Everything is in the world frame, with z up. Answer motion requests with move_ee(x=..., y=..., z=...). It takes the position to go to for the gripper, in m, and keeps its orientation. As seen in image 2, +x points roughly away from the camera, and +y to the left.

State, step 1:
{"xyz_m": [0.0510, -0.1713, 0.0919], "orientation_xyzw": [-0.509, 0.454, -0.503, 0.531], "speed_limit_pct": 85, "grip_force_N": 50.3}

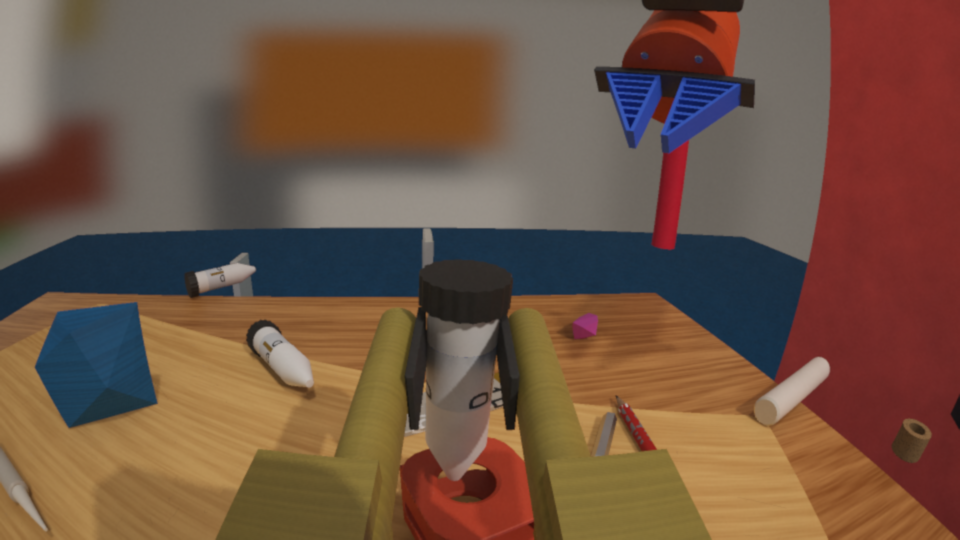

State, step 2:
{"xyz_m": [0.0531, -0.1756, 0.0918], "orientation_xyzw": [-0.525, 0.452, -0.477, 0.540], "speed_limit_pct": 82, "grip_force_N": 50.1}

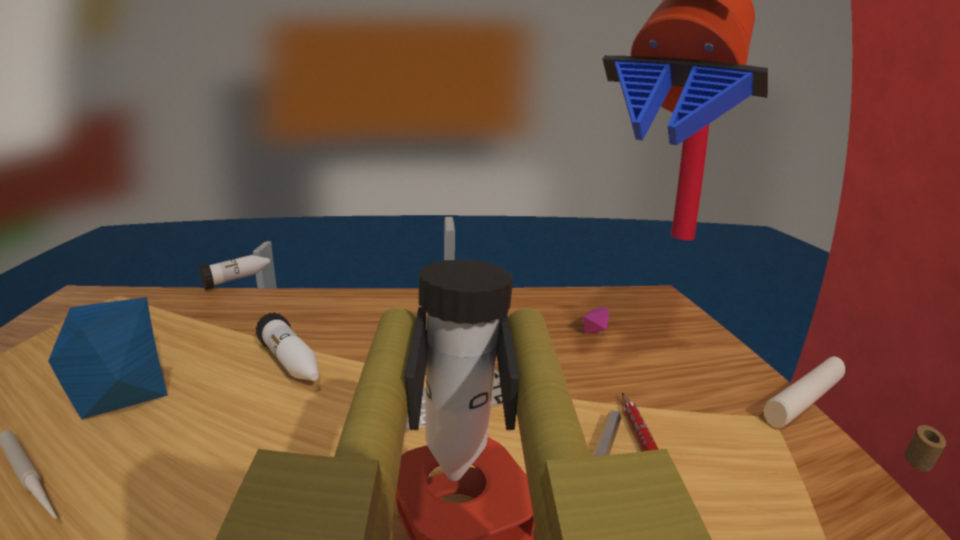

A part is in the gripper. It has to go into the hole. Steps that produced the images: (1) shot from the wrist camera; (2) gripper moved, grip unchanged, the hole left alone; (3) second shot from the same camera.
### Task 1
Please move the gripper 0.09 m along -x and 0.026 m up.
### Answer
move_ee(x=-0.0369, y=-0.1756, z=0.1178)
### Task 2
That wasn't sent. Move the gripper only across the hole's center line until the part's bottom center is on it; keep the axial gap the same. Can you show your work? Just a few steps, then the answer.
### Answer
Now at [0.0531, -0.1756, 0.0918]
Move by [-0.0005, -0.0009, 0.0000]
x: 0.0531 - 0.0005 = 0.0526
y: -0.1756 - 0.0009 = -0.1765
z: 0.0918 + 0.0000 = 0.0918
So: move_ee(x=0.0526, y=-0.1765, z=0.0918)
